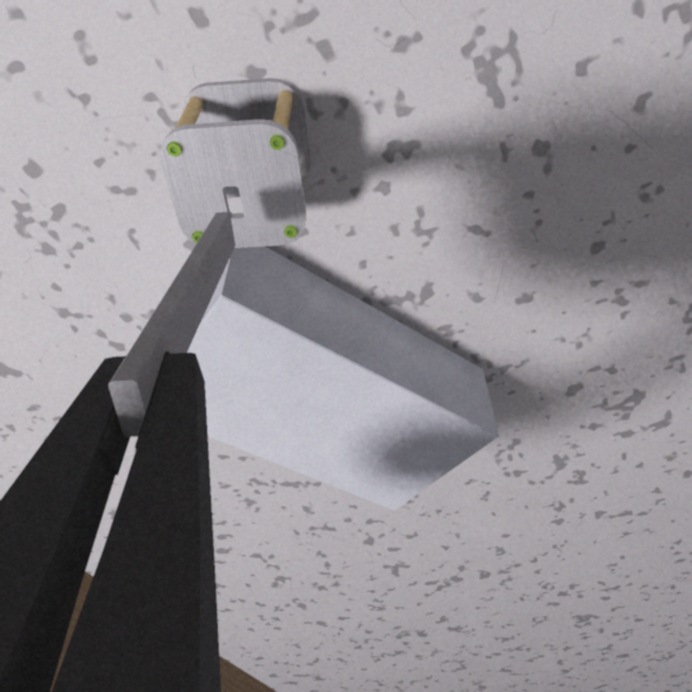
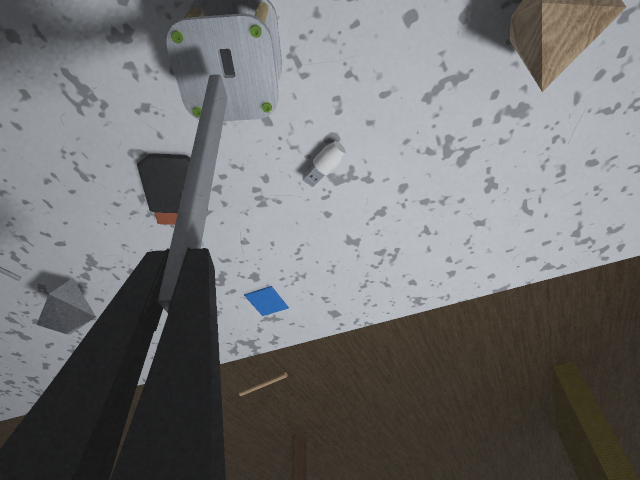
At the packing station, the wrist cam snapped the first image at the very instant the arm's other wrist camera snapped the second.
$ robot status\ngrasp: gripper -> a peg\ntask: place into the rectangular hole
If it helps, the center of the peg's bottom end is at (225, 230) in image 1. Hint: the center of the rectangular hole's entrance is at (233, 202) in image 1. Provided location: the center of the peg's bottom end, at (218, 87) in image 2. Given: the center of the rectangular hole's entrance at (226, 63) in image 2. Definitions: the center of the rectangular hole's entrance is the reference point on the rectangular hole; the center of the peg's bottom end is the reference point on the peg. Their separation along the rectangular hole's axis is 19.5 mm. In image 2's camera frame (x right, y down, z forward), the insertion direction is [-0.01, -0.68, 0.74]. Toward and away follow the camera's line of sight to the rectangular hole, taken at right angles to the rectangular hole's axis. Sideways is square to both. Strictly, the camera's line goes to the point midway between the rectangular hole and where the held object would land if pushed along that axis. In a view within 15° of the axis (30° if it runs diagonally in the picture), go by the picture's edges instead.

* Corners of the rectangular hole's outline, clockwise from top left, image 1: (221, 186), (238, 185), (244, 218), (228, 219)
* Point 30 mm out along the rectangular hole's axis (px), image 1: (219, 256)
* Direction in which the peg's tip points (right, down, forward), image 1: [-0.01, -0.48, 0.88]
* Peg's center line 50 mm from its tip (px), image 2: (198, 188)
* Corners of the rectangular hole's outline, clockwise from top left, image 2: (217, 49), (230, 48), (235, 77), (223, 78)
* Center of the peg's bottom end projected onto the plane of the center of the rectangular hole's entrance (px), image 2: (226, 68)
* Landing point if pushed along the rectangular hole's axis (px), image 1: (234, 197)
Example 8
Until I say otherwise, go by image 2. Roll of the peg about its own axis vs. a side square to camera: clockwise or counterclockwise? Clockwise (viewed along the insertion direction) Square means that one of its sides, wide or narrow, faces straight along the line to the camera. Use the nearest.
Counterclockwise
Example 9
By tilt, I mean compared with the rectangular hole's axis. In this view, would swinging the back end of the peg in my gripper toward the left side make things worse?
No
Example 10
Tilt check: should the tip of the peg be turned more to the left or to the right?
right
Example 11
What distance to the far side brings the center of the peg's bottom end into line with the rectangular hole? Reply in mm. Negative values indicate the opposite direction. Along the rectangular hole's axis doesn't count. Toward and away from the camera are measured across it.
-2
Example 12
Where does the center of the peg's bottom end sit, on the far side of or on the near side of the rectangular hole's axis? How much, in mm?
Far side, 2 mm
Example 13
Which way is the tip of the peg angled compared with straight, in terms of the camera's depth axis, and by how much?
Toward the camera, 12°
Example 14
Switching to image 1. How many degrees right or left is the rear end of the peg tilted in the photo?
4° left.
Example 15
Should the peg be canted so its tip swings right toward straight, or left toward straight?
Left
